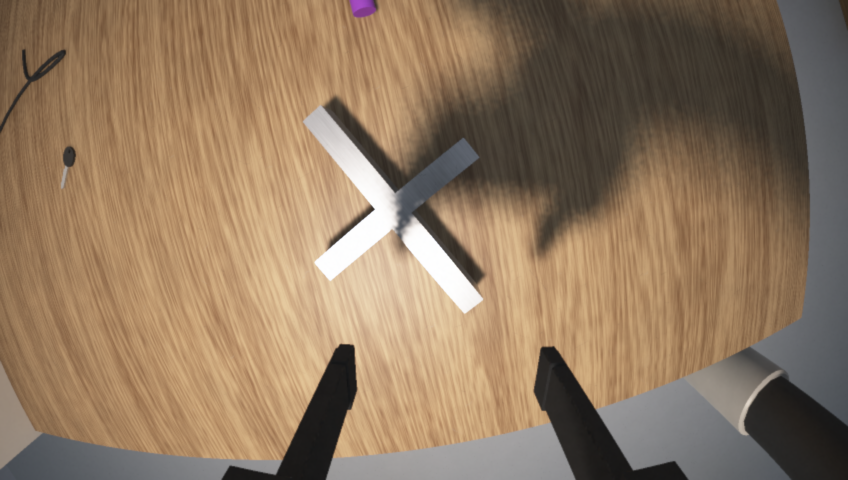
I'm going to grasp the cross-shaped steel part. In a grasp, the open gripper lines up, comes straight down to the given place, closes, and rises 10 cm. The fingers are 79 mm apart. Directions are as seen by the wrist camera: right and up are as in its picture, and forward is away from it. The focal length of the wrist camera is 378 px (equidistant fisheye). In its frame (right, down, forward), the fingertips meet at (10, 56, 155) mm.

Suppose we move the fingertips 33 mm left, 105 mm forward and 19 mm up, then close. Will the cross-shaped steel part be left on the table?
Yes

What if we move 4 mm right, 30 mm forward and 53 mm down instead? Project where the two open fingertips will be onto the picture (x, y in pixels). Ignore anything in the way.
(377, 438) and (521, 438)

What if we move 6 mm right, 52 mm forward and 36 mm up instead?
(382, 275) and (523, 277)
